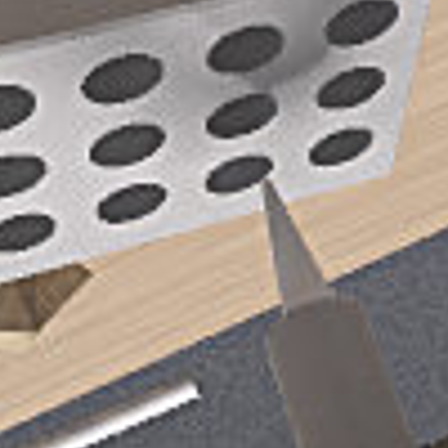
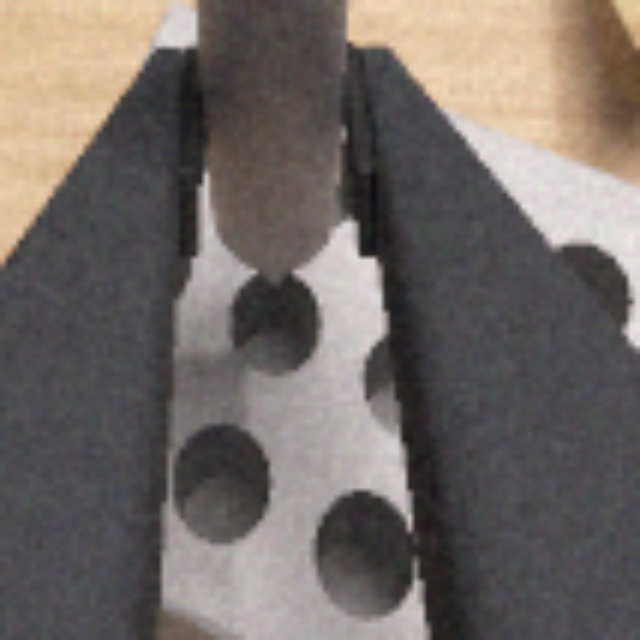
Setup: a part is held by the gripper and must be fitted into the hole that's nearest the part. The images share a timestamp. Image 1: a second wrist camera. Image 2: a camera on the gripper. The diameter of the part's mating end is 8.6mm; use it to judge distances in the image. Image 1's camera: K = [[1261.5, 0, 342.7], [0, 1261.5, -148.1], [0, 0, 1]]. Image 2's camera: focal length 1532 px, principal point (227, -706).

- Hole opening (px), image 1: (242, 116)
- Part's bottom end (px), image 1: (265, 181)
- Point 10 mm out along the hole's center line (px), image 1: (260, 170)
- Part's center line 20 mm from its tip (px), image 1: (307, 301)
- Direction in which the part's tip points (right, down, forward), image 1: [-0.34, -0.71, 0.62]
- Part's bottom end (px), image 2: (275, 278)
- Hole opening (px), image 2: (275, 321)
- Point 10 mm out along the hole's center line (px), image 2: (275, 293)
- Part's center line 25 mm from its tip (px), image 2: (274, 197)
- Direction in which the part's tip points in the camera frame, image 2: [0.02, 0.78, 0.62]
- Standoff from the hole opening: 11.5 mm
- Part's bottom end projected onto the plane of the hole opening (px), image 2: (275, 310)
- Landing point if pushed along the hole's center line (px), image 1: (244, 119)
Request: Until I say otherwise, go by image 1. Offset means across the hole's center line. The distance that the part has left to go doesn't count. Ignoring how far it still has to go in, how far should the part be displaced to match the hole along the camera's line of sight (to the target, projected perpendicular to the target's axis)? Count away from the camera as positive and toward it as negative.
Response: -1.3 mm
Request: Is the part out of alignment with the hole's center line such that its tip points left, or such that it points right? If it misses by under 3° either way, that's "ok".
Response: ok
